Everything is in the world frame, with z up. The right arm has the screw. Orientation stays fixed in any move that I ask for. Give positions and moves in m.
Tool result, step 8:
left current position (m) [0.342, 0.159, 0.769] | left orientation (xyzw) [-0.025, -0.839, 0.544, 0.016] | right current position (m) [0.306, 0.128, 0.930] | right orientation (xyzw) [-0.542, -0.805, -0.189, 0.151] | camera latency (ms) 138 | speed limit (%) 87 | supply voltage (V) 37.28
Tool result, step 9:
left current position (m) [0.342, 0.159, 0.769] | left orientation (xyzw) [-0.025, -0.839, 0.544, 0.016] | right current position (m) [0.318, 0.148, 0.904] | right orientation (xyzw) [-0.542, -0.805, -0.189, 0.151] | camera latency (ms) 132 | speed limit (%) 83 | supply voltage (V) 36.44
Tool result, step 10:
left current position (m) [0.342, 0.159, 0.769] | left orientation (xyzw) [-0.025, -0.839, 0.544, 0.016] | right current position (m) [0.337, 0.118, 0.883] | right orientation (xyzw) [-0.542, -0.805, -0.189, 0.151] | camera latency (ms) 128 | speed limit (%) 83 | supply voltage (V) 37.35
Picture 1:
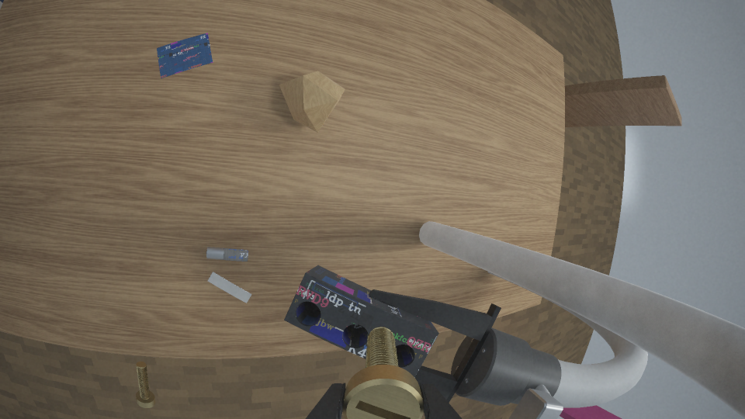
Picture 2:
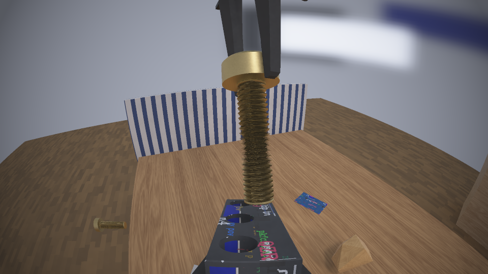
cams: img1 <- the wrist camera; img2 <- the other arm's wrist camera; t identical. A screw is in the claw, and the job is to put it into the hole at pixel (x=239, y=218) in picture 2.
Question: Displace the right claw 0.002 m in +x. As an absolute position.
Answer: [0.339, 0.118, 0.883]
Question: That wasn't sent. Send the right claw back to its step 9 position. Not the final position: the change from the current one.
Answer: [-0.019, 0.030, 0.021]
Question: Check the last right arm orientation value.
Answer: [-0.542, -0.805, -0.189, 0.151]
